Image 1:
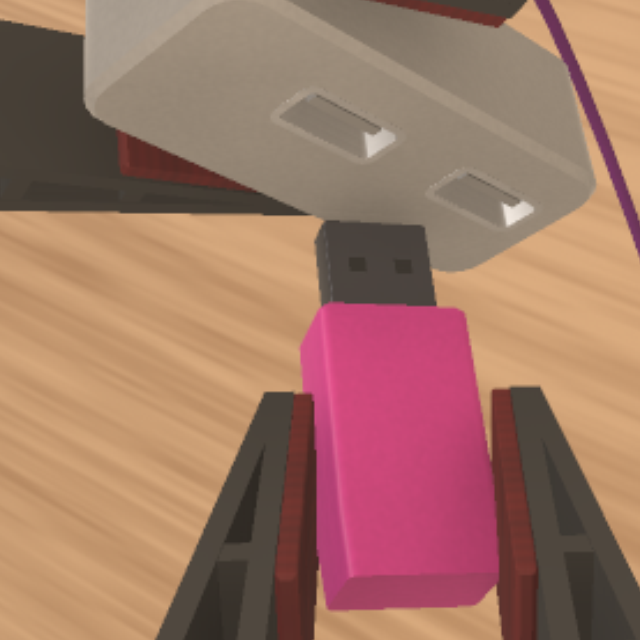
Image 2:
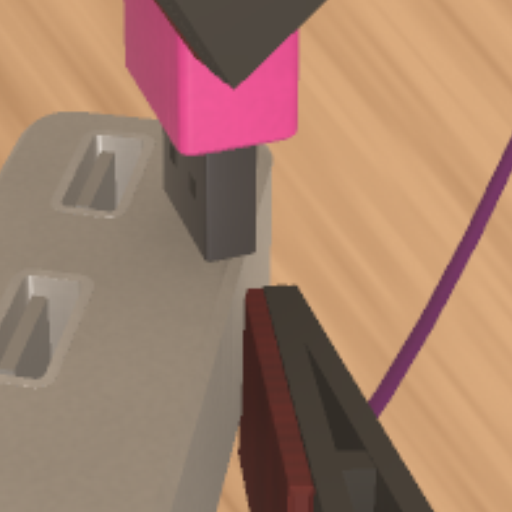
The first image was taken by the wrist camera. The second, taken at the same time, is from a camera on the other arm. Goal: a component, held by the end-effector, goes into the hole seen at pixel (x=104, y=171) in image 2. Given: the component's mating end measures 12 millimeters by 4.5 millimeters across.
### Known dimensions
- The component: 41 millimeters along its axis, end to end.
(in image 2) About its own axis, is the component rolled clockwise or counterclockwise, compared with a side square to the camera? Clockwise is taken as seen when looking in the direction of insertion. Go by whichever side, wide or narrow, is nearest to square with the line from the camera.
Counterclockwise

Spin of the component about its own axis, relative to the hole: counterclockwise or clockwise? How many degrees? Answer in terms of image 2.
30° counterclockwise

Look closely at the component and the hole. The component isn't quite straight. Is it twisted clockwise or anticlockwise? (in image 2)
anticlockwise

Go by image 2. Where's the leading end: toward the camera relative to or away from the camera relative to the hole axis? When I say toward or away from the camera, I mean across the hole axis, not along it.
Toward

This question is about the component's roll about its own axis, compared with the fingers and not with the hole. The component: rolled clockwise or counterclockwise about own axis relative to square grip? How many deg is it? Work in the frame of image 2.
17° clockwise
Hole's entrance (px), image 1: (485, 200)
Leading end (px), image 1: (369, 232)
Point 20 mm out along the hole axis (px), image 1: (515, 360)
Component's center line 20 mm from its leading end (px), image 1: (390, 394)
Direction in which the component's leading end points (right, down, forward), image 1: [-0.12, -0.79, 0.60]
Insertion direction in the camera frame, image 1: [-0.12, -0.79, 0.60]
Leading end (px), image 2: (208, 221)
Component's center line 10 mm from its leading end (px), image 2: (207, 122)
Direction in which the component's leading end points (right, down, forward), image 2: [0.04, 0.90, 0.43]
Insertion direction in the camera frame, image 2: [0.04, 0.90, 0.43]
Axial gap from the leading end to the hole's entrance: 1.1 mm
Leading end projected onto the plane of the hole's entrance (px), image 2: (208, 232)
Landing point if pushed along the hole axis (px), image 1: (368, 223)

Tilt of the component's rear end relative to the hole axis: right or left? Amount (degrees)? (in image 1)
0°
